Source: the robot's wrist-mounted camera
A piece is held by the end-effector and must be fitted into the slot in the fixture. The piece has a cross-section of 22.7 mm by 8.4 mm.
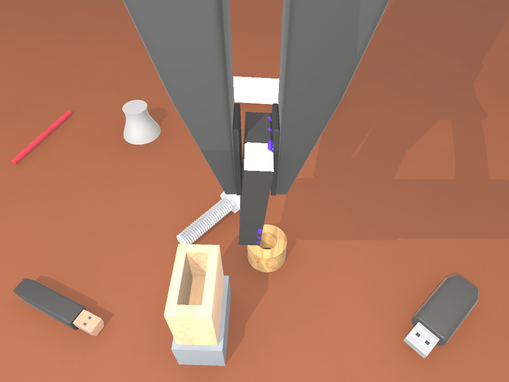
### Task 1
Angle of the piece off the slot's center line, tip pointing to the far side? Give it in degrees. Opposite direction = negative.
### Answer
9
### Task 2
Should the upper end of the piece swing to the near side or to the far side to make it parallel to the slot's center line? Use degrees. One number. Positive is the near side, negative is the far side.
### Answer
-9
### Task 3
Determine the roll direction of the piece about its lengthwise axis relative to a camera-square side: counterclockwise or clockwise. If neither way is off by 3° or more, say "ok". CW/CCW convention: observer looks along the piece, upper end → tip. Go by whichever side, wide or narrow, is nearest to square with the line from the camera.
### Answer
Counterclockwise
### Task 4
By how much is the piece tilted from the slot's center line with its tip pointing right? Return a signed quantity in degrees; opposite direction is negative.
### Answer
-2
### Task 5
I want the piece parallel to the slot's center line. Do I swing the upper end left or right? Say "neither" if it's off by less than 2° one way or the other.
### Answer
Left
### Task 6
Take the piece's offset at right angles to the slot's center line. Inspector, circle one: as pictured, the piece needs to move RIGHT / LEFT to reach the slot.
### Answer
Left
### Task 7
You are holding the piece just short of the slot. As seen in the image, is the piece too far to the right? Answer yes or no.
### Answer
Yes
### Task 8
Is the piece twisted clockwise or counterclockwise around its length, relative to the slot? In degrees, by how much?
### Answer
2° counterclockwise
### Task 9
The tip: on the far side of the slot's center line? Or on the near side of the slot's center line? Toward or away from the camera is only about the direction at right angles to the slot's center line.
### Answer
Far side
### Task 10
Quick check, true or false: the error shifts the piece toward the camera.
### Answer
False
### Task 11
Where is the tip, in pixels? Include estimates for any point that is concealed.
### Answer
(249, 220)
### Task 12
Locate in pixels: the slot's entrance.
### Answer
(193, 277)
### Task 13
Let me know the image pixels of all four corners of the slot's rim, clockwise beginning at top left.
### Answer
(186, 251), (208, 252), (201, 305), (176, 304)
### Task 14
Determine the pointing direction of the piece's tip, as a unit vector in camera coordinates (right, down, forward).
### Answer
[-0.07, 0.55, 0.83]
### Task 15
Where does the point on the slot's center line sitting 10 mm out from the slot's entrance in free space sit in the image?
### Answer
(190, 265)
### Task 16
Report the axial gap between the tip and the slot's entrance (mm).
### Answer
16.7
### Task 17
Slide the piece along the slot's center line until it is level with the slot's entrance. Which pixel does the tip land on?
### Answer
(250, 243)
